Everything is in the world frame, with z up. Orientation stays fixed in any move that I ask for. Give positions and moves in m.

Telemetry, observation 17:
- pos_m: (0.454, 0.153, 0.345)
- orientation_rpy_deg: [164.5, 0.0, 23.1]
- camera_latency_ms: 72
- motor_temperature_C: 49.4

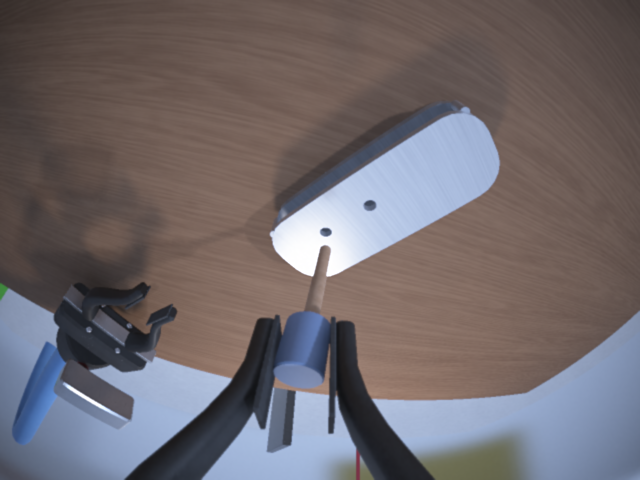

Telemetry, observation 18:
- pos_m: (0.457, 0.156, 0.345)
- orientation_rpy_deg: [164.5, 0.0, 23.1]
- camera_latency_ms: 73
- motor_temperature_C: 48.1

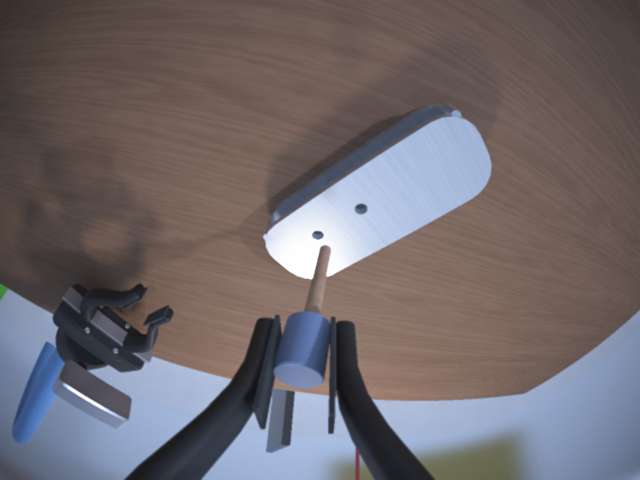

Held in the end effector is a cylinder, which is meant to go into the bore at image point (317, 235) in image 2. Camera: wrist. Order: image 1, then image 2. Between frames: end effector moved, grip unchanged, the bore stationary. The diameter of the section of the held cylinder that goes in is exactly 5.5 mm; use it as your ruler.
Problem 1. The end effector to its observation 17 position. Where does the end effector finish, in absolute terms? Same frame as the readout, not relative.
(0.454, 0.153, 0.345)

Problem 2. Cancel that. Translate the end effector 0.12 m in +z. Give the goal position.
(0.457, 0.156, 0.465)
